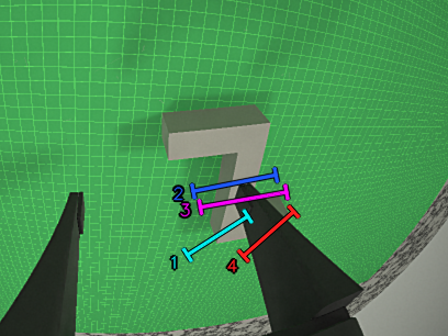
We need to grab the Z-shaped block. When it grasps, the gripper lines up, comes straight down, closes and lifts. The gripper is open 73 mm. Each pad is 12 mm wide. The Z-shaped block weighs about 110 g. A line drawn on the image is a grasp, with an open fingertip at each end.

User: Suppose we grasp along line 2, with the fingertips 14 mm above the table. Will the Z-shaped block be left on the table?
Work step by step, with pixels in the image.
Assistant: Open fingertips: (193, 191) and (275, 175)
Way in: clear.
The fingers overlap it by 12 mm from their tips.
Width at the pads: 21 mm
Once gripped, the pads press on it head-on.
Weight: about 110 g
Center of mass: (236, 182), 1 mm horizontally from the middle of where it's gripped
The pads can hold that.
Answer: No.
